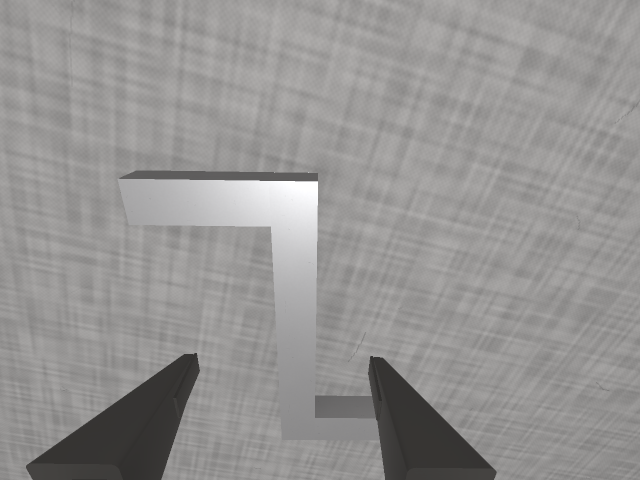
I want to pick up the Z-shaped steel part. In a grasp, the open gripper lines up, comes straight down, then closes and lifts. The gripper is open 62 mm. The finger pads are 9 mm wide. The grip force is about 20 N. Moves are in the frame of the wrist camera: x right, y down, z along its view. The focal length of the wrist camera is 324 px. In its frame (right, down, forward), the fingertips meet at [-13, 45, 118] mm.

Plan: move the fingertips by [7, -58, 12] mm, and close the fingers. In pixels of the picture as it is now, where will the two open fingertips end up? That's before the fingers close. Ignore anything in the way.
[227, 205] and [382, 209]

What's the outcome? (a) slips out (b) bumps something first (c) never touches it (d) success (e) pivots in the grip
b
